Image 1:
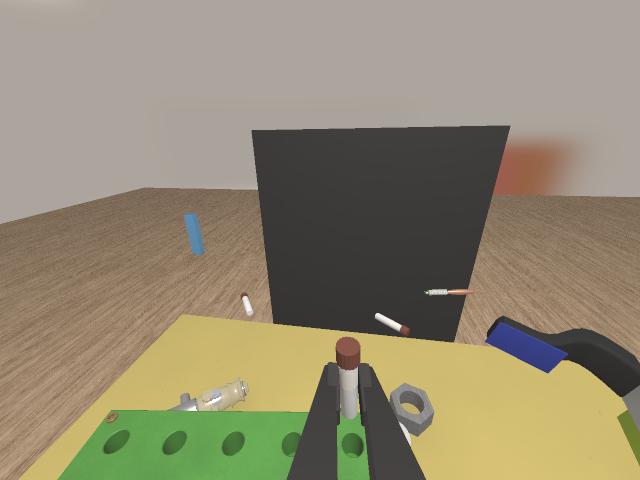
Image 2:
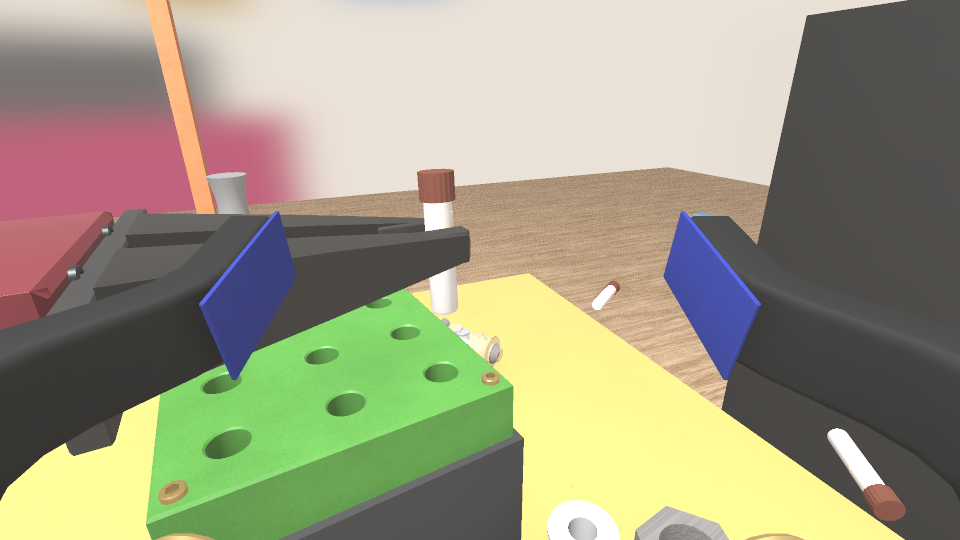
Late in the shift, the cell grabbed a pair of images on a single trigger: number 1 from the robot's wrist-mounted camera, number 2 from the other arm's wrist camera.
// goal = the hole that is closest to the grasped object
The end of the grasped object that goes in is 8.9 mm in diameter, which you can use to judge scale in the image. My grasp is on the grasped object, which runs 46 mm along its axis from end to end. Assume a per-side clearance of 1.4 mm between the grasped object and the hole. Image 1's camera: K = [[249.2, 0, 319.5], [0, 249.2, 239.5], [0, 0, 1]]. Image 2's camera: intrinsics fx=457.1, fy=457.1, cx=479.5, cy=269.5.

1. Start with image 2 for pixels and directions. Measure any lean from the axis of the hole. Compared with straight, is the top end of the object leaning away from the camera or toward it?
Away
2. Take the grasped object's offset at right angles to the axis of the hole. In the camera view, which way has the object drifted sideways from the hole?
To the right
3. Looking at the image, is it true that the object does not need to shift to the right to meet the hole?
Yes
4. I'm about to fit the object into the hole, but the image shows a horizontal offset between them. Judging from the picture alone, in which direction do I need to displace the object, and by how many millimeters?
Left, 2.3 mm.
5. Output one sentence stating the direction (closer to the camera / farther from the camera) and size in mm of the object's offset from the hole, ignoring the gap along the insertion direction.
The object is 3.6 mm farther from the camera.
